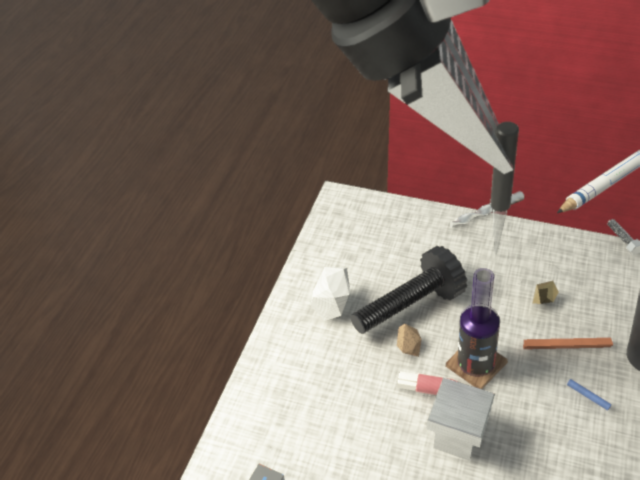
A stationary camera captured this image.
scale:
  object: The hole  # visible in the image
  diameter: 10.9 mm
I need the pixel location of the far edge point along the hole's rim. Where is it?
(484,270)

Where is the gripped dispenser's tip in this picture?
(495,253)

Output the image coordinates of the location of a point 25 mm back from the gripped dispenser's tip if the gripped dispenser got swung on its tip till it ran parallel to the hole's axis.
(498,229)

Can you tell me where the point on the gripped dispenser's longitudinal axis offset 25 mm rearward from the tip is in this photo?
(498,229)

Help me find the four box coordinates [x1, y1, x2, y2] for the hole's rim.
[476, 269, 491, 282]

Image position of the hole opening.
(483,275)

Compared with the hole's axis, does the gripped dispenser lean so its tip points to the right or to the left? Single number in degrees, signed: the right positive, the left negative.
0

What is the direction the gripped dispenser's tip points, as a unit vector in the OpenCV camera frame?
[0.11, 0.64, 0.76]
